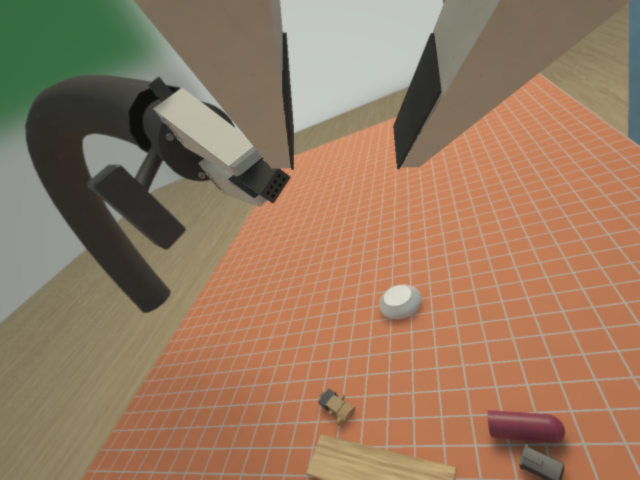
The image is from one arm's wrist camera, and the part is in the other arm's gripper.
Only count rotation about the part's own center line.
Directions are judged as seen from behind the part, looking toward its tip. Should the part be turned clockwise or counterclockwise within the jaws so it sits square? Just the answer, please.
counterclockwise
